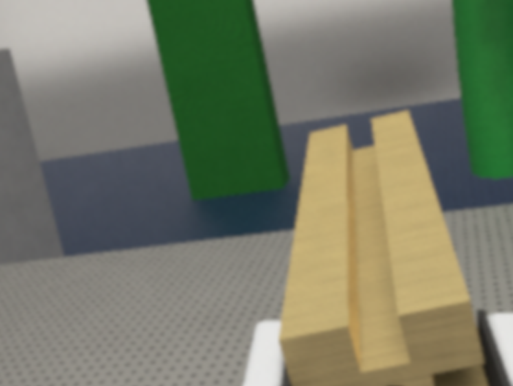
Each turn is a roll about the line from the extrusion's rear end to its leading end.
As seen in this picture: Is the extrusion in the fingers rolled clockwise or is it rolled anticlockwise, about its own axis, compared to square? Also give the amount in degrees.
11 degrees anticlockwise
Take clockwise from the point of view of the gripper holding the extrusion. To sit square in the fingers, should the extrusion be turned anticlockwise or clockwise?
Clockwise
